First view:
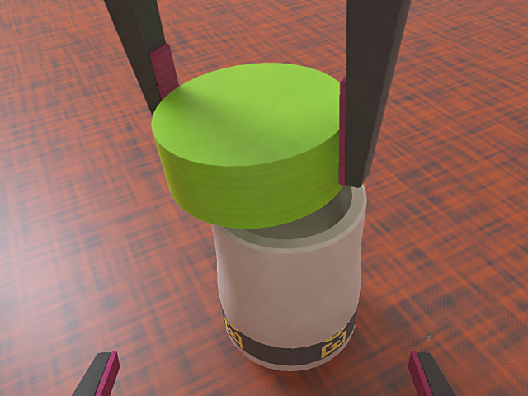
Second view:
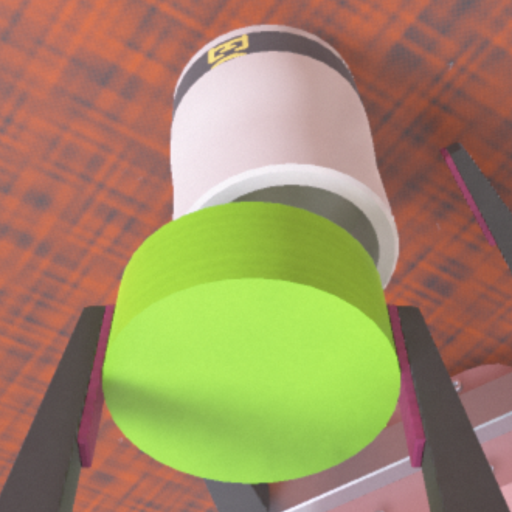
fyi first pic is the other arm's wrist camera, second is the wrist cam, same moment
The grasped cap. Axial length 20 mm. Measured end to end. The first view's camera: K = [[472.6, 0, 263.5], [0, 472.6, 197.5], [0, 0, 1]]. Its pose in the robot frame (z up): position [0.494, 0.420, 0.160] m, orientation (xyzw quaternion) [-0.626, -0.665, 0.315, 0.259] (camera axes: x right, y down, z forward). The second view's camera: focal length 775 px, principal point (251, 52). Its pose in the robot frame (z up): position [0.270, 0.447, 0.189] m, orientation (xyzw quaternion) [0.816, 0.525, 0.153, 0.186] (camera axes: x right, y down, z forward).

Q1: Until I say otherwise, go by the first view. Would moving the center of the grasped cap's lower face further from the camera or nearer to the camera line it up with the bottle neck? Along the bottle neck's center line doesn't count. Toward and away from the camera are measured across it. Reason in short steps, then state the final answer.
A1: The first view: leading end at (257, 166), bottle neck at (286, 191)
The second view: leading end at (251, 305), bottle neck at (286, 260)
Let g be the gap along the axis, d the offset away from the first view's camera, and s the offset to the right in the first view
s ≈ -8.4 mm
In the first view it looks 7.9 mm out along the axis: 0.75 g + 0.66 d + 0.02 s = 7.9
In the second view it looks 7.9 mm out along the axis: 0.68 g - 0.68 d - 0.28 s = 7.9
Solving: g = 9.5 mm, d = 1.4 mm
So: Nearer
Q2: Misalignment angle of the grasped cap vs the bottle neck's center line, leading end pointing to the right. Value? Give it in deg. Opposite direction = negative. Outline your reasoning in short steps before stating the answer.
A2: Leading end at (257, 166)
20 mm back along its center line: (250, 107)
If it were straight, that would be at (253, 108)
The difference has a component of 3.4 px to the left
At about 3.65 px/mm, that's 3.4 / 3.65 = 0.9 mm
Its back end leans asin(0.9 / 20) = 3° that way, so its leading end points to the right
So: +3
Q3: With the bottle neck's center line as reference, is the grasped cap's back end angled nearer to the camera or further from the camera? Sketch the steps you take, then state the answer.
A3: Leading end at (257, 166)
20 mm back along its center line: (250, 107)
If it were straight, that would be at (253, 108)
The difference has a component of 1.0 px further from the camera
At about 1.92 px/mm, that's 1.0 / 1.92 = 0.5 mm
Its back end leans asin(0.5 / 20) = 1° that way, so its leading end points nearer to the camera
So: Further
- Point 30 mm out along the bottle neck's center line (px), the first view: (284, 108)
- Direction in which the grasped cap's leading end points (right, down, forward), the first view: [0.10, 0.76, 0.65]
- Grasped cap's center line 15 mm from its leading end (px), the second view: (251, 365)
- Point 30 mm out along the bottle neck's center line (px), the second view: (301, 376)
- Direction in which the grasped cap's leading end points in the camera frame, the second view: [0.00, -0.46, 0.89]
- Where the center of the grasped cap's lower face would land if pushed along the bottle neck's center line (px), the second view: (248, 272)
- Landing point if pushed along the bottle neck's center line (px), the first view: (259, 190)
